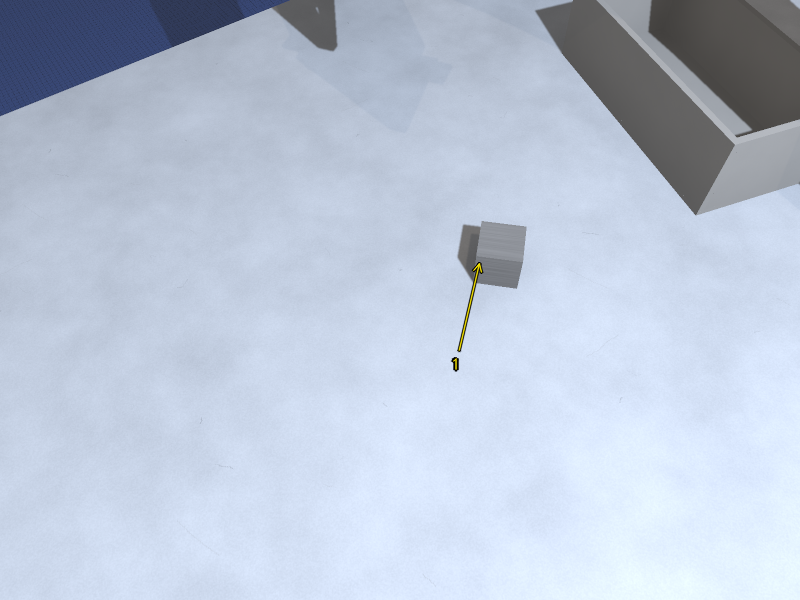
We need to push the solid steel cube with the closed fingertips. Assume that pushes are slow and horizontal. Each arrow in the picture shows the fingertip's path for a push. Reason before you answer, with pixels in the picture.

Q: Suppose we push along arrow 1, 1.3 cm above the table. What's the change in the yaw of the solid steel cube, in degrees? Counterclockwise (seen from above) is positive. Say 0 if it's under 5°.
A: Center of mass: (499, 255)
Path: (459, 350) to (479, 263)
Looking along the push, its line passes 0.9 cm left of the center of mass.
Pushing on the left turns it clockwise.
Answer: -14
